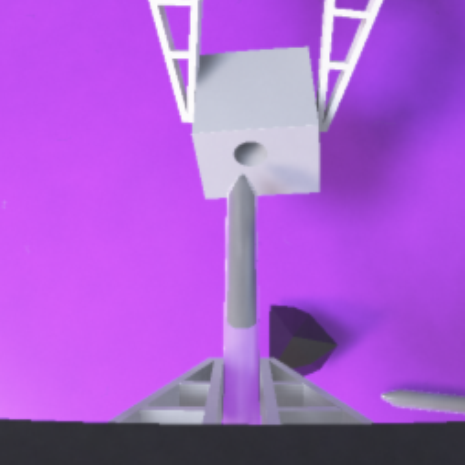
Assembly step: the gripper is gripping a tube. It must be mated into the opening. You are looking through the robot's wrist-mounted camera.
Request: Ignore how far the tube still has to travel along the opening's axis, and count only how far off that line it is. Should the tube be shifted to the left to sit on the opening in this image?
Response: No
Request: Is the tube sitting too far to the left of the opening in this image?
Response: Yes
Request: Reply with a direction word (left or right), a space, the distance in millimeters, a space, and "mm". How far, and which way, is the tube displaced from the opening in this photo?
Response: left 2.7 mm
